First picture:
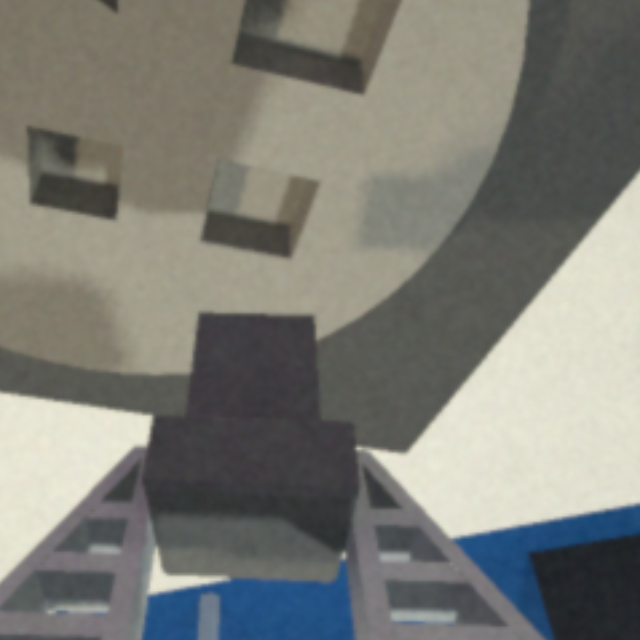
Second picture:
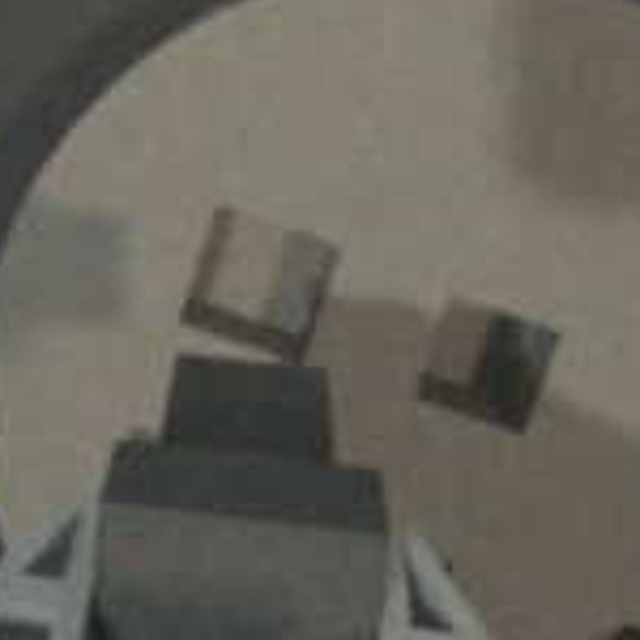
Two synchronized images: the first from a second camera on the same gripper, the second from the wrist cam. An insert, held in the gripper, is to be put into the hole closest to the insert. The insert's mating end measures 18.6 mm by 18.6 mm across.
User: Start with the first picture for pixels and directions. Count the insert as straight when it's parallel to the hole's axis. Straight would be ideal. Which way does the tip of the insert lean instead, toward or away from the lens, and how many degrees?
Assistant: Away from the lens, 2°
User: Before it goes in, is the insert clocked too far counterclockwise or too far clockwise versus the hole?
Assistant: counterclockwise
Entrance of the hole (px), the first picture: [257, 213]
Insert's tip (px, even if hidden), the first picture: [255, 348]
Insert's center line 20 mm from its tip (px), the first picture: [252, 445]
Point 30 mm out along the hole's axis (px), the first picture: [256, 313]
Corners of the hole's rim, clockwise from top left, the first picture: [219, 160], [320, 182], [290, 259], [200, 241]
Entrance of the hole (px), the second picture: [259, 286]
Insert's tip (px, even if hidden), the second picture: [246, 425]
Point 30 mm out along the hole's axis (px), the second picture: [250, 379]
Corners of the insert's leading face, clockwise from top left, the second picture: [186, 356], [317, 371], [306, 492], [177, 477]
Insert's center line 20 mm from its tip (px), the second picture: [239, 538]
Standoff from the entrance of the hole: 39 mm
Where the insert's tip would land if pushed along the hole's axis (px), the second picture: [258, 291]
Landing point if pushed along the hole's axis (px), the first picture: [257, 209]
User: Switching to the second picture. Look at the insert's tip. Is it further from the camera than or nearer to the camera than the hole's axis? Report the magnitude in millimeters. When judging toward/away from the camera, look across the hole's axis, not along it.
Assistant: 1 mm further
